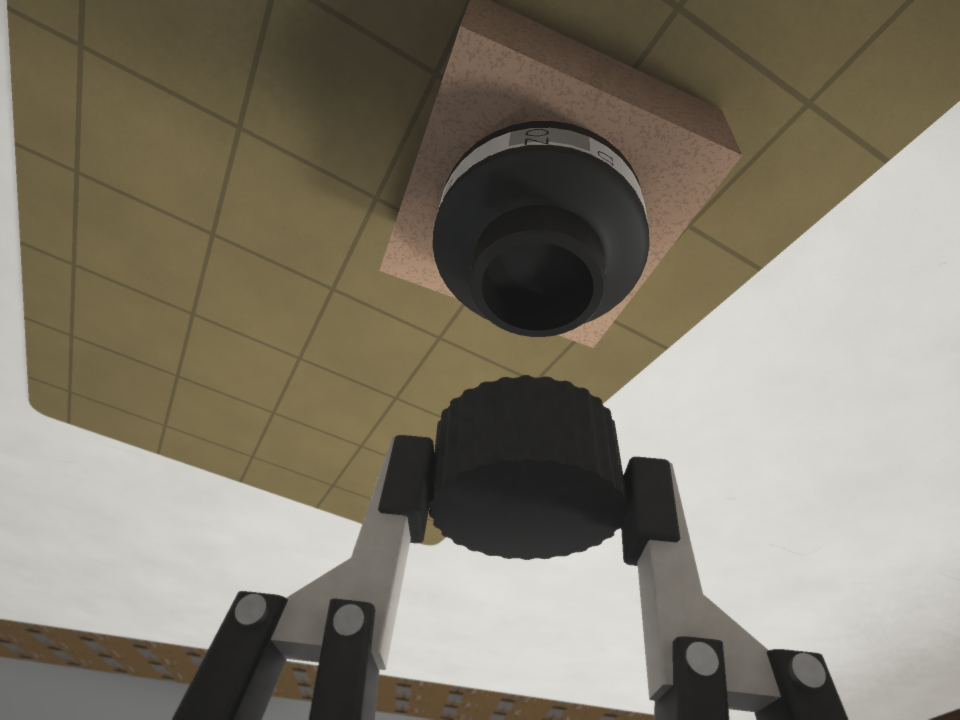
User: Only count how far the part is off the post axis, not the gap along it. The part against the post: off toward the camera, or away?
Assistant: away
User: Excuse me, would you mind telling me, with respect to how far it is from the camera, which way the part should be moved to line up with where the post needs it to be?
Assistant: Nearer the camera
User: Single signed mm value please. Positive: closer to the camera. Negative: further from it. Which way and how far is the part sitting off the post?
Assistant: -11.7
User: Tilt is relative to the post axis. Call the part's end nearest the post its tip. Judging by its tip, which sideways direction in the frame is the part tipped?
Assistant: Left
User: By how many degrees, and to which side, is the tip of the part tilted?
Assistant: 4° to the left
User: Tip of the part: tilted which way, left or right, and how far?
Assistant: 4° to the left
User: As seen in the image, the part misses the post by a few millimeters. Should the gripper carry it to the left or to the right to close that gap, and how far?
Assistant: To the right, 0.9 mm
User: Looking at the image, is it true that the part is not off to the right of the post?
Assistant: Yes
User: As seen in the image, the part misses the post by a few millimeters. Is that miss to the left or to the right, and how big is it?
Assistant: To the left, 0.9 mm
